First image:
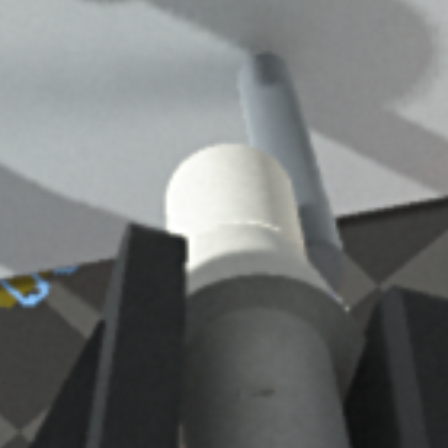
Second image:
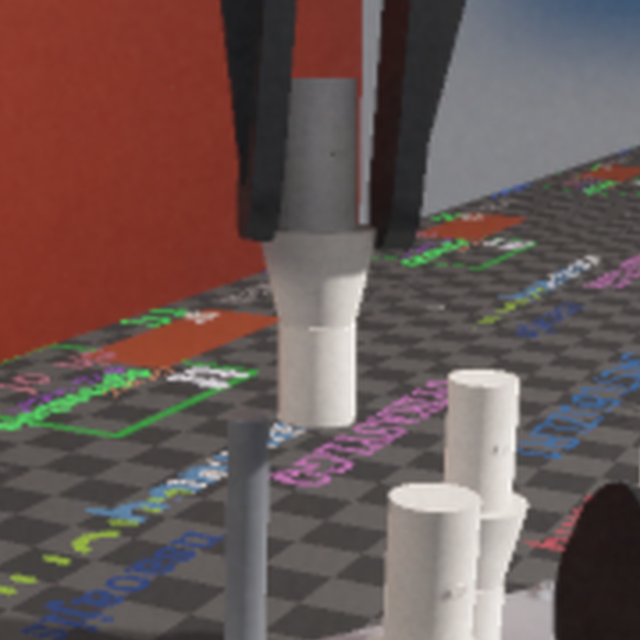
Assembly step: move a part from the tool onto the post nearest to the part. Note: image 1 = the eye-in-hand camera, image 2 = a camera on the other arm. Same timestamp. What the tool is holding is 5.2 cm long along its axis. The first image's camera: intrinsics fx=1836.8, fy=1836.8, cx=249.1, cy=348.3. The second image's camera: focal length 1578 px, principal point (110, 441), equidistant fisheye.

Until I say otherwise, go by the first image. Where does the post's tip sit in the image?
(313, 272)

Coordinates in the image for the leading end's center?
(229, 200)

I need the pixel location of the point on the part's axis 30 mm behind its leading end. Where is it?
(255, 376)

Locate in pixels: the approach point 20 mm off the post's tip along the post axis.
(339, 378)

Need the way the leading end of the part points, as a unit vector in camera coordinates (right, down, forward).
[-0.08, -0.53, 0.85]

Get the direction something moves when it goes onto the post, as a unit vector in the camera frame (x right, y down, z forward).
[-0.08, -0.49, 0.87]

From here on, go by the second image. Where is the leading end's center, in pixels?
(316, 420)

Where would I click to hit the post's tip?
(248, 414)

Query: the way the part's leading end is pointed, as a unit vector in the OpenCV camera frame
[0.02, 0.97, 0.23]

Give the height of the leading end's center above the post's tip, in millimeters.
0.4 mm

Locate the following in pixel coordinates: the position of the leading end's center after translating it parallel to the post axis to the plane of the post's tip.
(316, 423)

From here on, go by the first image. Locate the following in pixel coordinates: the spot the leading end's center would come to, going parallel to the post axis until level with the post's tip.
(229, 198)

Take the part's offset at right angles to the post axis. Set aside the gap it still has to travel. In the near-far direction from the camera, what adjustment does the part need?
Move it farther from the camera.

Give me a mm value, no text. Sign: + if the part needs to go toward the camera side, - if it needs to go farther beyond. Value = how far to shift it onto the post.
-9.5

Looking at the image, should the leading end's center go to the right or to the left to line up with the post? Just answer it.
Right

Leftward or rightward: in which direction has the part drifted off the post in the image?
Leftward

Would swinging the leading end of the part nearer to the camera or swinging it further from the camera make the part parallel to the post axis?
Further

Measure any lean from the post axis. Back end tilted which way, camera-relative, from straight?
Away from the camera.

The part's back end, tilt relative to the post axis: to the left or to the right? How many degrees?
Left, 1°
